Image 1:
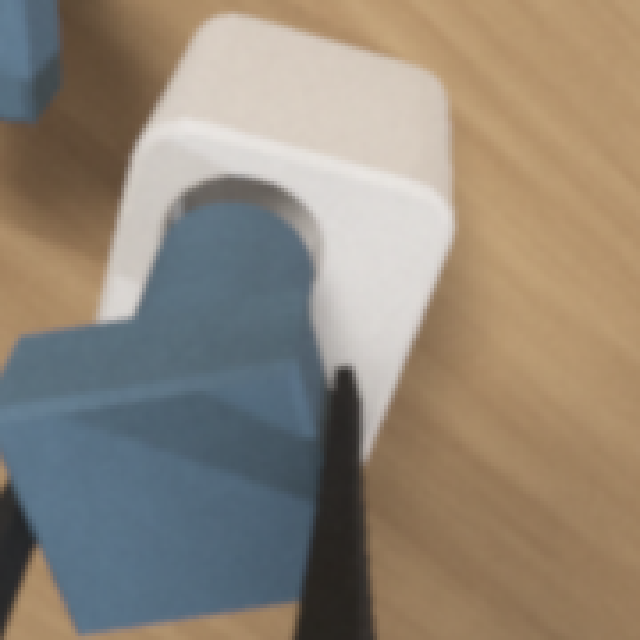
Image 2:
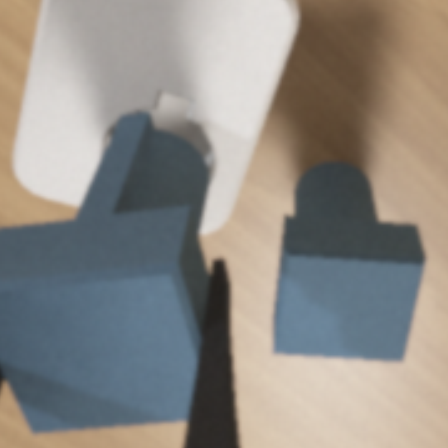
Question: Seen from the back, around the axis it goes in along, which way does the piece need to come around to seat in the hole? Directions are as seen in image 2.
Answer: Clockwise
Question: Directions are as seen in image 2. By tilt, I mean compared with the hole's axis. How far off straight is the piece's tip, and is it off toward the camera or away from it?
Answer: 3°, toward the camera
